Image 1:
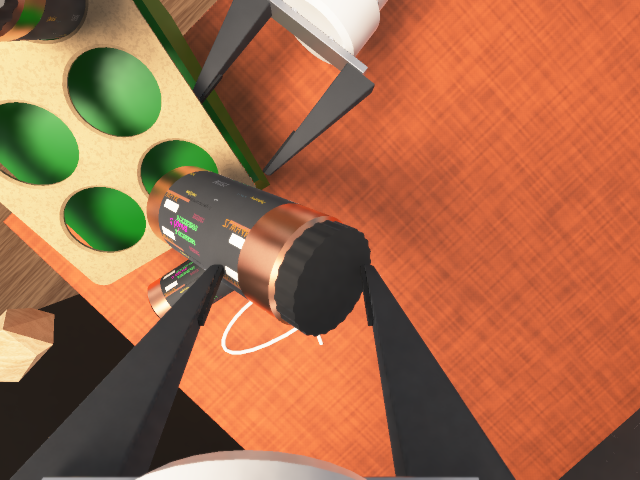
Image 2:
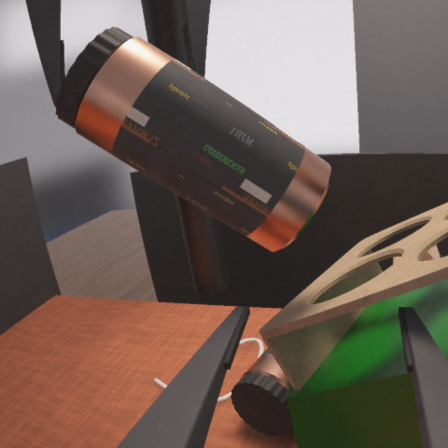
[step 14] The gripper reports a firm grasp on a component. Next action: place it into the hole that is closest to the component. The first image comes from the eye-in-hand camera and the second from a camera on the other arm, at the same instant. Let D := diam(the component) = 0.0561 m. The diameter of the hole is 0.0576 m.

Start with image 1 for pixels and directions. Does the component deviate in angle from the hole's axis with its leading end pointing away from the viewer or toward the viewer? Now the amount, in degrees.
Away, 13°
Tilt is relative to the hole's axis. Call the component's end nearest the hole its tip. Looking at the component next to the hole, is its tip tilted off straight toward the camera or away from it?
Its tip is tilted off away from the camera.
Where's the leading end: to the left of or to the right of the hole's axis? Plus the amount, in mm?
Right, 7.7 mm
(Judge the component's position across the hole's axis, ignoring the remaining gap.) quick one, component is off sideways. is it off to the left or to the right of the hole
to the right
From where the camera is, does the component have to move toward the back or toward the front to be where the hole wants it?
front
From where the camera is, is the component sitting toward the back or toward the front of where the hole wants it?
back
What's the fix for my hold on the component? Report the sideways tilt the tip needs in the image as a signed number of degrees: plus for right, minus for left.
30°
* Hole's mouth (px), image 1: (180, 177)
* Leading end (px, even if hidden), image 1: (186, 206)
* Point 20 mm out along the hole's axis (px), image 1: (178, 187)
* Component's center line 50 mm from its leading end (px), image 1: (228, 228)
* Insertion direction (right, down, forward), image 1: [-0.24, -0.48, 0.84]
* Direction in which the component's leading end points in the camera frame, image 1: [-0.72, -0.31, 0.61]
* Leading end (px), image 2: (300, 208)
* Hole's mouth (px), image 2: (353, 275)
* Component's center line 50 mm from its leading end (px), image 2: (222, 157)
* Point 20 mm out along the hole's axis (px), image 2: (336, 243)
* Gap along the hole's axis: 46.0 mm
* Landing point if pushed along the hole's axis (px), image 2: (340, 281)
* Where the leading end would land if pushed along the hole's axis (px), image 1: (190, 182)
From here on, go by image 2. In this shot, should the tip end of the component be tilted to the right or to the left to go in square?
It should be tilted to the left.
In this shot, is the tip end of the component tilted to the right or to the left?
It's tilted to the right.
